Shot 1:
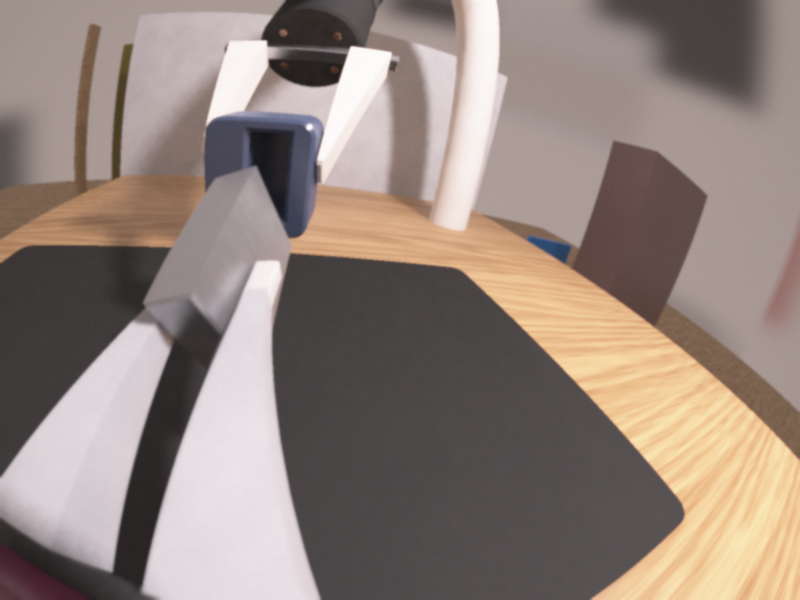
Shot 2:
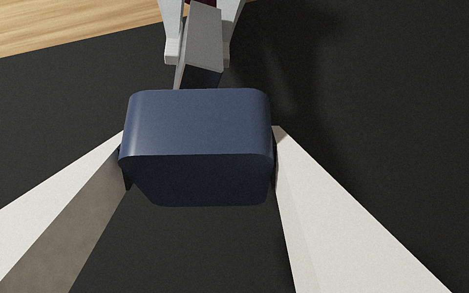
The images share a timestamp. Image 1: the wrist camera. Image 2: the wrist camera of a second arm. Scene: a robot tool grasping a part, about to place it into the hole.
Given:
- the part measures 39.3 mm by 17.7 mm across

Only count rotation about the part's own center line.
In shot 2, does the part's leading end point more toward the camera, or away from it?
toward
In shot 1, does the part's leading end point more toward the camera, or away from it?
away
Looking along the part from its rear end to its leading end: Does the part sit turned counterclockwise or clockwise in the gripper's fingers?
counterclockwise
